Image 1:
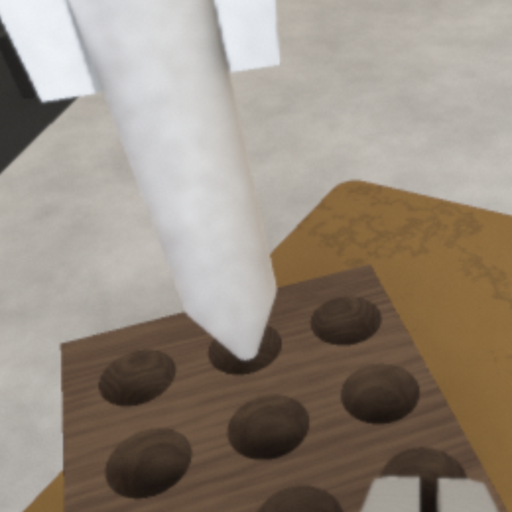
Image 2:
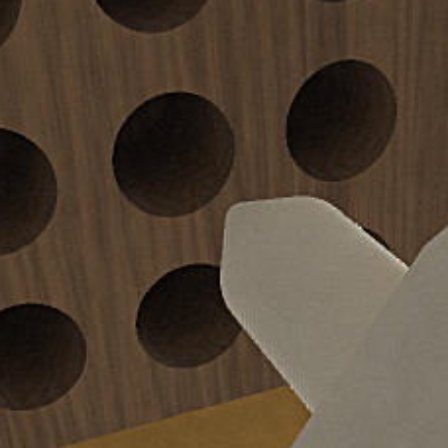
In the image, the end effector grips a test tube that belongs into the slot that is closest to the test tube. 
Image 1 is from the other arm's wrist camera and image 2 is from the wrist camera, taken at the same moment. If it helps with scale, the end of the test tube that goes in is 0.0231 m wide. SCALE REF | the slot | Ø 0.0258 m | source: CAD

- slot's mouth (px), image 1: [268, 426]
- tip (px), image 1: [246, 352]
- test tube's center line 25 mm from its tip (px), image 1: [225, 280]
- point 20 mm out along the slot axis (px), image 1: [256, 383]
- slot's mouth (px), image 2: [174, 156]
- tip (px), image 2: [240, 218]
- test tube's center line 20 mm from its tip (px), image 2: [287, 264]
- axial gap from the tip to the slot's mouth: 34.2 mm
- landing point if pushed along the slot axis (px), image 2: [180, 155]
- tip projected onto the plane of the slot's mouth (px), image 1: [269, 428]

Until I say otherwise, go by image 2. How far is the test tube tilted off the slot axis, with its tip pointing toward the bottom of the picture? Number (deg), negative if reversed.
0.0

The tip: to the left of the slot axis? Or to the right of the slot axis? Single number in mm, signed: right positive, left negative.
1.1

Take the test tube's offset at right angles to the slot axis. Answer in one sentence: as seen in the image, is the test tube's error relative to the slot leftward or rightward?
Its error is rightward.

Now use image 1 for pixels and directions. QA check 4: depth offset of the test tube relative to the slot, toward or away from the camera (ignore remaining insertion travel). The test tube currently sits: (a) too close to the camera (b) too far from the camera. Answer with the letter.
a
